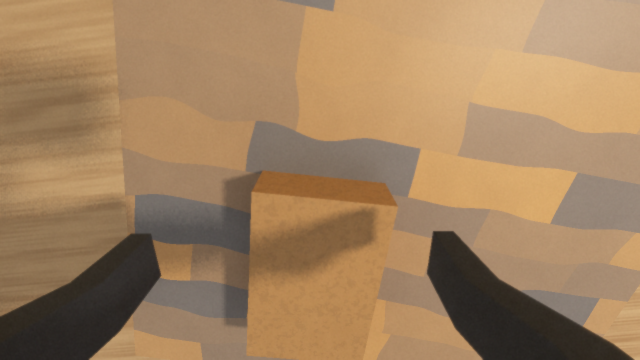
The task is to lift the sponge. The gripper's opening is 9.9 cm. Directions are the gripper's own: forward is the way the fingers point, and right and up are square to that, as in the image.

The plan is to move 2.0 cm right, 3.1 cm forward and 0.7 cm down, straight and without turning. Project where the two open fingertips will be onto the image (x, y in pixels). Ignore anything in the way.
(235, 227) and (447, 225)

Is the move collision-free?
Yes

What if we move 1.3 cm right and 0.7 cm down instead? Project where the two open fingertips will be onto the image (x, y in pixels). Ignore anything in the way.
(195, 272) and (462, 269)

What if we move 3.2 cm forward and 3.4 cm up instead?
(177, 142) and (413, 140)

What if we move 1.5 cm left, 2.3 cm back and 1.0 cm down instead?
(76, 330) and (402, 327)

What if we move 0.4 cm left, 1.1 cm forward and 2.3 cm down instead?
(170, 285) and (404, 283)

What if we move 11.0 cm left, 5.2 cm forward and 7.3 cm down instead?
(44, 306) and (205, 304)
